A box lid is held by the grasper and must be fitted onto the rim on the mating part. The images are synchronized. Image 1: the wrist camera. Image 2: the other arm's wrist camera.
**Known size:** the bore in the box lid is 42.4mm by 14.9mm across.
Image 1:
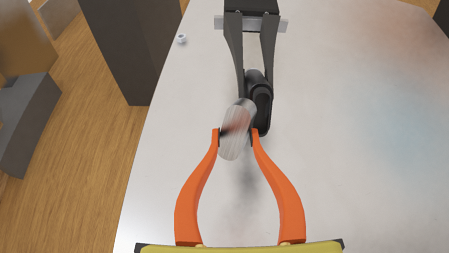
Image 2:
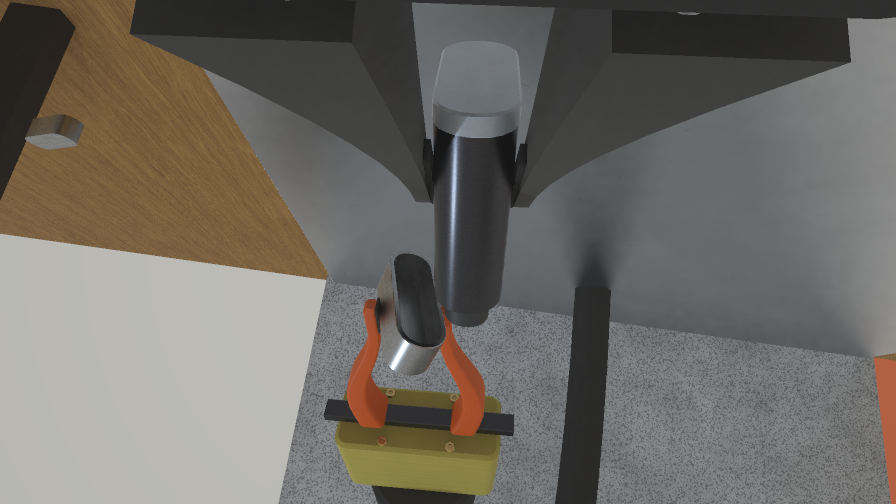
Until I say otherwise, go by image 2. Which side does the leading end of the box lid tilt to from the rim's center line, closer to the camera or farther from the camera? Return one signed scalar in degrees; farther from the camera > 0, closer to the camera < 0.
-2

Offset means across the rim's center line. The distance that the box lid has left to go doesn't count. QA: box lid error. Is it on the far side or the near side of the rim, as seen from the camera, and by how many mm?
Far side, 5.8 mm

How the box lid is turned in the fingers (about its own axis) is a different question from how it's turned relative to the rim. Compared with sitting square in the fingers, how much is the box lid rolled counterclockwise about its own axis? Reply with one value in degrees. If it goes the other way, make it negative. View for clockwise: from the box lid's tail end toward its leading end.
-15

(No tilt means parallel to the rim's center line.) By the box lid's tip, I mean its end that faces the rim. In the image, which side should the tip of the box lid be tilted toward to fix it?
Left

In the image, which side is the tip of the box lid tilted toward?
Right

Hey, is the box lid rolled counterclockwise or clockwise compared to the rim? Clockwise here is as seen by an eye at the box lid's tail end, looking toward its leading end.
Clockwise

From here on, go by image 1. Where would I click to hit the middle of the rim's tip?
[261, 114]

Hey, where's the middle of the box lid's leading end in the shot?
[239, 125]

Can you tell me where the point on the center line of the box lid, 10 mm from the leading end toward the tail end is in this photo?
[235, 130]

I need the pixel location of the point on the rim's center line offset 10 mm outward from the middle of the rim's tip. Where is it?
[263, 119]

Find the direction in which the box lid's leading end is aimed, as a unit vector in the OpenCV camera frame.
[0.36, -0.39, 0.85]

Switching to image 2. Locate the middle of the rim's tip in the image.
[468, 281]

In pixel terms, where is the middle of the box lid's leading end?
[417, 295]

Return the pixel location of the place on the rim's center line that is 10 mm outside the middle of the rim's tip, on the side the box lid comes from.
[467, 302]

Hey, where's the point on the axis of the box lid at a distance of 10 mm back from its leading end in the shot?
[408, 312]

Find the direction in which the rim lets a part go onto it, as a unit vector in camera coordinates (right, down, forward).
[0.01, -0.77, -0.64]

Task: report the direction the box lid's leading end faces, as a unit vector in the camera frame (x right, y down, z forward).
[0.37, -0.69, -0.62]

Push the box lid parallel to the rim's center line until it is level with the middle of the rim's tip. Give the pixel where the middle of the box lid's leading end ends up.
[416, 269]

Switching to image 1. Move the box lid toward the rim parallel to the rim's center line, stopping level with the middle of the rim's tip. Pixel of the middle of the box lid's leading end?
[238, 119]
